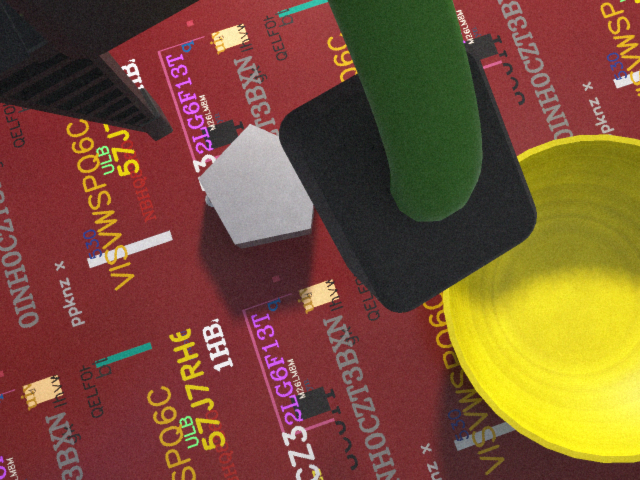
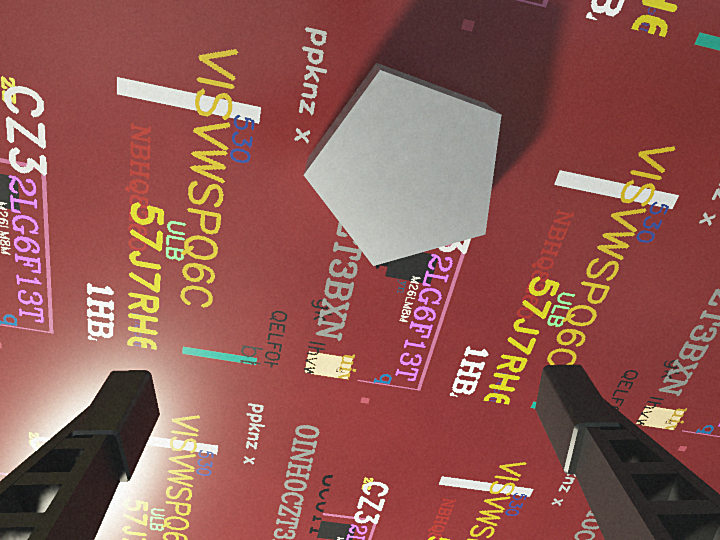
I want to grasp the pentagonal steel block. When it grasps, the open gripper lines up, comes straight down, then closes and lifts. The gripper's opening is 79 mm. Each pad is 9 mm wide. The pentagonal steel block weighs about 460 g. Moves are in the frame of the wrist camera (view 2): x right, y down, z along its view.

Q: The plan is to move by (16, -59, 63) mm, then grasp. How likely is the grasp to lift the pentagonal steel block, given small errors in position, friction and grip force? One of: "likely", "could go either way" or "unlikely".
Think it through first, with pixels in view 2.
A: Open fingertips: (280, 166) and (523, 165)
Their height above the table: 19 mm
Way in: clear.
The fingers overlap it by 3 mm from their tips.
Width at the pads: 61 mm
Once gripped, the pads press on it head-on.
Weight: about 460 g
Center of mass: (405, 167), 3 mm horizontally from the middle of where it's gripped
The pads can hold that.
Answer: likely
